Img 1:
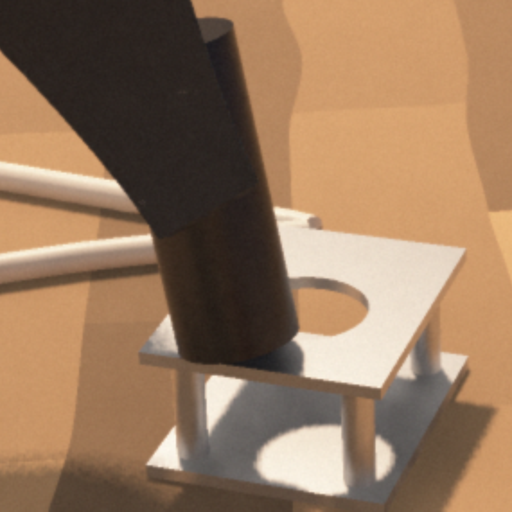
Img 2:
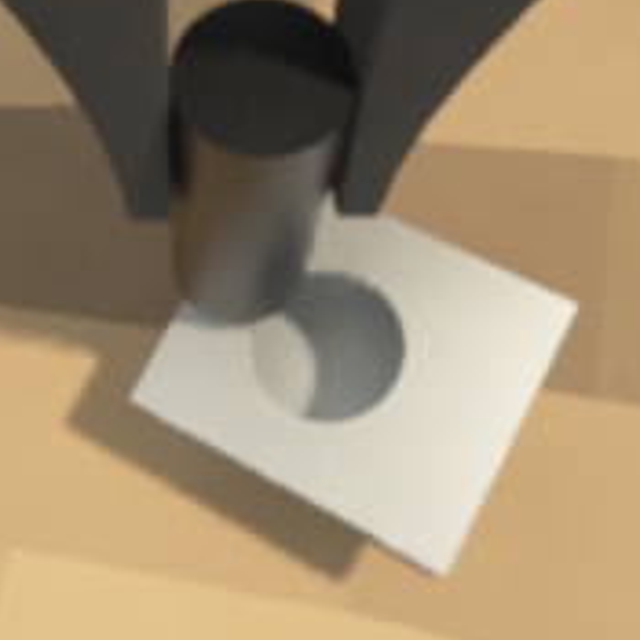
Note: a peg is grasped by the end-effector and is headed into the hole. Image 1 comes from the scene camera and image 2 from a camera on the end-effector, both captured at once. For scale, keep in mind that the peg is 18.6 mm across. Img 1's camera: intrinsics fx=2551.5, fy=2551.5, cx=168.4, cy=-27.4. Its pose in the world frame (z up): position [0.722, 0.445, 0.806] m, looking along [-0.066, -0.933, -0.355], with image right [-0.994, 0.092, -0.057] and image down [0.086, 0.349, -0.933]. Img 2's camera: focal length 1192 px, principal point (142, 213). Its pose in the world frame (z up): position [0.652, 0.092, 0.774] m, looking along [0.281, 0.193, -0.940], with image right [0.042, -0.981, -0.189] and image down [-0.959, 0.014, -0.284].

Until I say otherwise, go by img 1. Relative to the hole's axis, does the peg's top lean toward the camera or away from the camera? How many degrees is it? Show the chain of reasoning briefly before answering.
If it were straight, the peg would be seen about 61° from end-on
It's seen about 70° from end-on
Its top leans 70 - 61 = 9° away from the camera, so its leading end points toward the camera
Answer: away, 9 degrees
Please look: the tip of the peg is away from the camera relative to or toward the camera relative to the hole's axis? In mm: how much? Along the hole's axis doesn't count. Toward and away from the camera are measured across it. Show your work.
Leading end at (238, 338), hole at (302, 307)
Gap along the axis ≈ 2.1 mm
Pushed straight in, it lands at (239, 351)
Its miss has a component of 40.5 px toward the camera
Scale that way ≈ 3.22 px/mm
Offset = 40.5 / 3.22 = 12.6 mm
Answer: toward, 12.6 mm
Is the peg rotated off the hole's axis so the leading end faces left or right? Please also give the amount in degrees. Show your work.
Leading end at (238, 338)
10 mm back along its center line: (224, 276)
If it were straight, that would be at (235, 278)
The difference has a component of 10.8 px left
At about 6.77 px/mm, that's 10.8 / 6.77 = 1.6 mm
Its top leans asin(1.6 / 10) = 9° that way, so its leading end points right
Answer: right, 9 degrees
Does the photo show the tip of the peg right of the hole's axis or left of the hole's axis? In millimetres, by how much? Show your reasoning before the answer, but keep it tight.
Leading end at (238, 338), hole at (302, 307)
Gap along the axis ≈ 2.1 mm
Pushed straight in, it lands at (239, 351)
Its miss has a component of 65.5 px left
Scale that way ≈ 6.61 px/mm
Offset = 65.5 / 6.61 = 9.9 mm
Answer: left, 9.9 mm
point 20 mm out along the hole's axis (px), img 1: (297, 190)
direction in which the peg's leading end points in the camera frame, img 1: [0.21, 0.95, 0.21]
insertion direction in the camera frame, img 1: [0.06, 0.93, 0.36]
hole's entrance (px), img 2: (326, 344)
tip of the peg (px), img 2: (239, 258)
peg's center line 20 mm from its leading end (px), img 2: (247, 194)
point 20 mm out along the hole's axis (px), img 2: (318, 313)
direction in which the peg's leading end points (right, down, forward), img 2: [0.02, 0.42, 0.91]
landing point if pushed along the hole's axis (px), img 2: (240, 262)
